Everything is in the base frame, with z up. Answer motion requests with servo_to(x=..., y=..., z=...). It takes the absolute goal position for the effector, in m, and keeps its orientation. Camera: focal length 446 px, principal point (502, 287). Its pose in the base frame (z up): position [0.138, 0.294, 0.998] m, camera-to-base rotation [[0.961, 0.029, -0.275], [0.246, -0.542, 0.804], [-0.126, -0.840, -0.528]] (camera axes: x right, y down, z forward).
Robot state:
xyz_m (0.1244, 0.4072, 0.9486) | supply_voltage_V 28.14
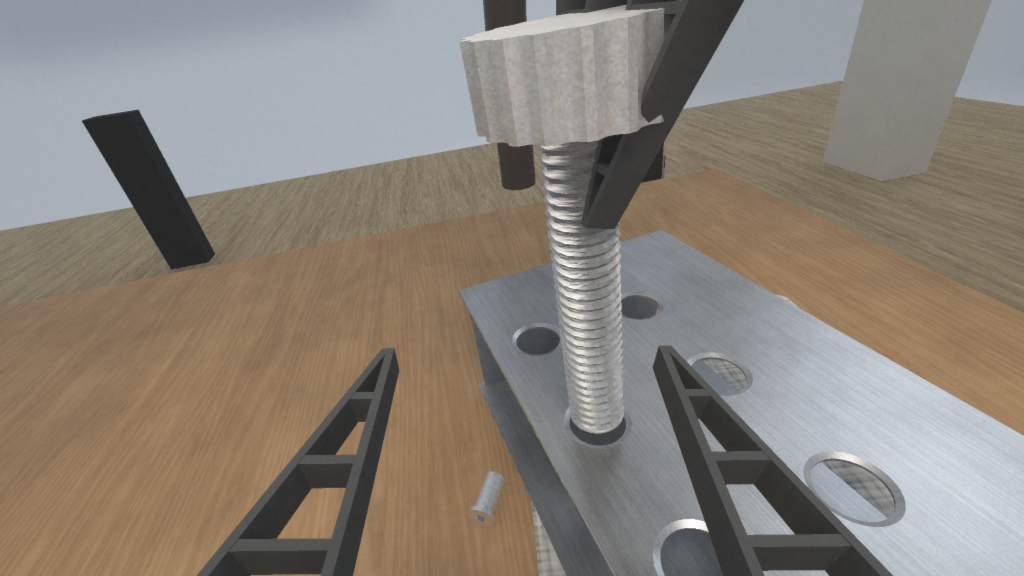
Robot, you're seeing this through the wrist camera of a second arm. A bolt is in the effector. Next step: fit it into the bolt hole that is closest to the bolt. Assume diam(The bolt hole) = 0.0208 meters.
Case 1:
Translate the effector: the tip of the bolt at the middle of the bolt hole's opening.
servo_to(x=0.1246, y=0.4073, z=0.9443)

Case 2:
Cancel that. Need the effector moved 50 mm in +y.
servo_to(x=0.1244, y=0.4572, z=0.9486)

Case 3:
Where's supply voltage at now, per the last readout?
28.14 V
